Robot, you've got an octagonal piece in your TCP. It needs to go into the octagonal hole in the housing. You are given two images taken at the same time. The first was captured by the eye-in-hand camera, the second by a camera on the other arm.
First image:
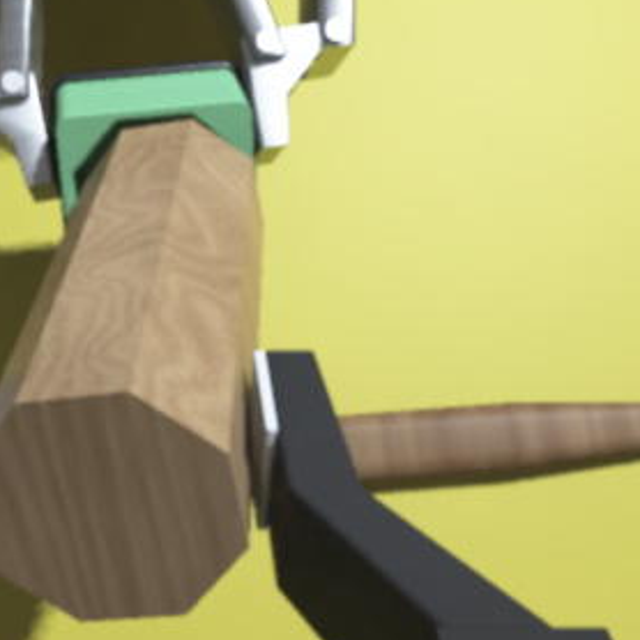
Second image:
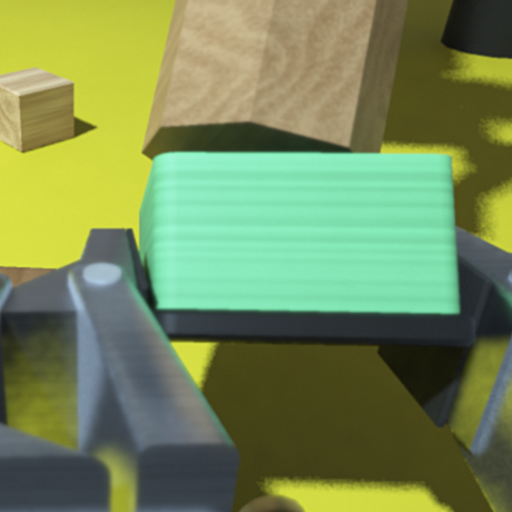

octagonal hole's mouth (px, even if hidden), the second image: x=266, y=190
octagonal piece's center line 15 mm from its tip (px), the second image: x=269, y=79
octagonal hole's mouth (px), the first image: x=160, y=199
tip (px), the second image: x=251, y=166
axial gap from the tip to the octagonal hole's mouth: 4 mm
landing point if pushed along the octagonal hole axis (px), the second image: x=251, y=189
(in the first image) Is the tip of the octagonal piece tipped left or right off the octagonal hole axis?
right
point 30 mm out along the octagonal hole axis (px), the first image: x=175, y=271
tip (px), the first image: x=174, y=202
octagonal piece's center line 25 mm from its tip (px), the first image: x=160, y=264
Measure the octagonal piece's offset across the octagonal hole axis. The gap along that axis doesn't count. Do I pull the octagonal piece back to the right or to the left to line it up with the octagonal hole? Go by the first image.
left
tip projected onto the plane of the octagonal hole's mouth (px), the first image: x=172, y=194
